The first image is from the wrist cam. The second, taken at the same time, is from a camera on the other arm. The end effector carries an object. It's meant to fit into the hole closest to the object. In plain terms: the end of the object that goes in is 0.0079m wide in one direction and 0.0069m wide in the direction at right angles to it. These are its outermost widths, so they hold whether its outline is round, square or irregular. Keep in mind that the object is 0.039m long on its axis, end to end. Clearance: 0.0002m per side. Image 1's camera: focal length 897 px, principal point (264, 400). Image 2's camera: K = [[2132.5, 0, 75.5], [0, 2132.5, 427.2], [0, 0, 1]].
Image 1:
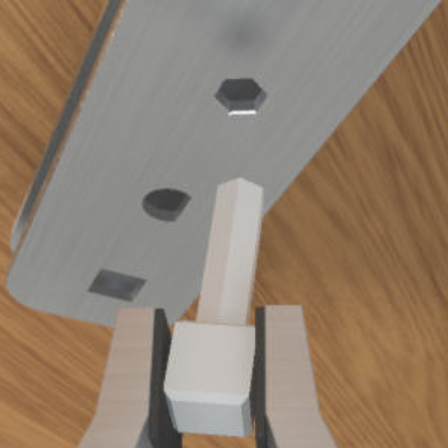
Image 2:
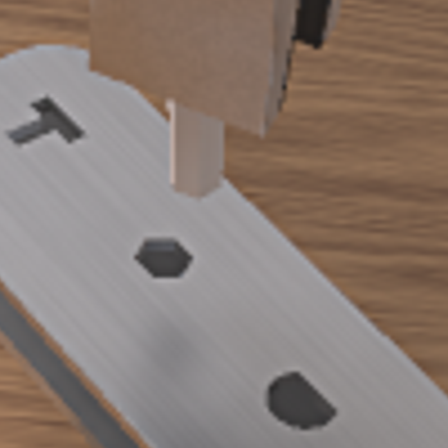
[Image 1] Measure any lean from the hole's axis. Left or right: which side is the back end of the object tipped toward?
Left
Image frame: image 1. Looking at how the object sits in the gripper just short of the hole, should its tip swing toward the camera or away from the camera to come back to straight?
Its tip should swing 4° toward the camera.
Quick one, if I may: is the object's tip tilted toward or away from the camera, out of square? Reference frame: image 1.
Away
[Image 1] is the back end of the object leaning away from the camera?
no
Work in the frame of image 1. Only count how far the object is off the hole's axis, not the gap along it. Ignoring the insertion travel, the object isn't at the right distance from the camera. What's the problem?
It's too far from the camera.
